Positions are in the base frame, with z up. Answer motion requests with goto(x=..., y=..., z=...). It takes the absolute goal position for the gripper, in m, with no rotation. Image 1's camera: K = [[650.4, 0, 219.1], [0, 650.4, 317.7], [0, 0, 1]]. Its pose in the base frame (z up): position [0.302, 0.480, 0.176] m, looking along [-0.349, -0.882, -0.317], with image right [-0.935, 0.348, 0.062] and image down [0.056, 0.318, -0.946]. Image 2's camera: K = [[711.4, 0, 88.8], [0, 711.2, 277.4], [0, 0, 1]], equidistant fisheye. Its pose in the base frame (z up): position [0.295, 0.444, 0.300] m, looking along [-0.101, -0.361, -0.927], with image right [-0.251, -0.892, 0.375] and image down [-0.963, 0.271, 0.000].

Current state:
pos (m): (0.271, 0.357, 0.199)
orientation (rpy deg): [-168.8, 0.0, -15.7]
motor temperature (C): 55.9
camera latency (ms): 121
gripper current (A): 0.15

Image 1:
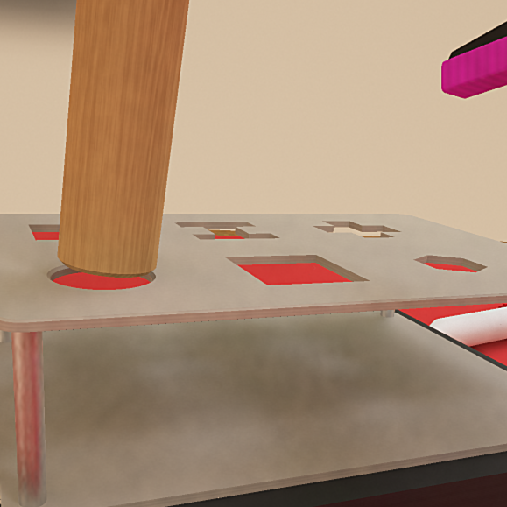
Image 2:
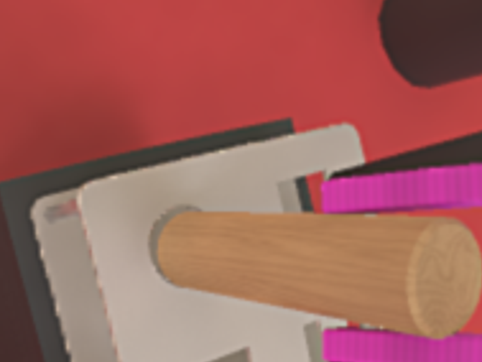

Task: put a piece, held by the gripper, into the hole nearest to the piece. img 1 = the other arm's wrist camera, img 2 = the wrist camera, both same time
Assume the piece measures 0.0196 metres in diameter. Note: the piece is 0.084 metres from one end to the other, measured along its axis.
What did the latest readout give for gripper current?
0.15 A

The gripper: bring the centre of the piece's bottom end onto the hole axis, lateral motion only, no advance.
goto(x=0.272, y=0.357, z=0.199)

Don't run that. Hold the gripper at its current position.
goto(x=0.271, y=0.357, z=0.199)
